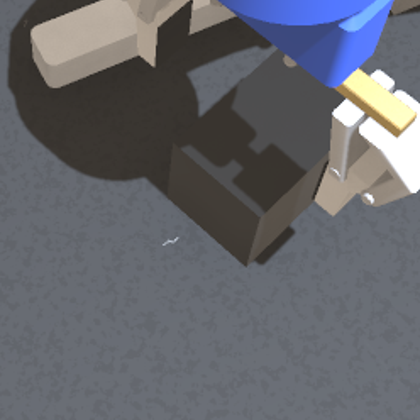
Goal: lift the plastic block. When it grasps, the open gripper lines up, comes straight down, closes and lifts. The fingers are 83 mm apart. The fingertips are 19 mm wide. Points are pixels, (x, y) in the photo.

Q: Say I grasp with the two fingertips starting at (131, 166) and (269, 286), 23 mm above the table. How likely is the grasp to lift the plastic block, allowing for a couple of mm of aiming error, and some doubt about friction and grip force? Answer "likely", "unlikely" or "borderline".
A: borderline
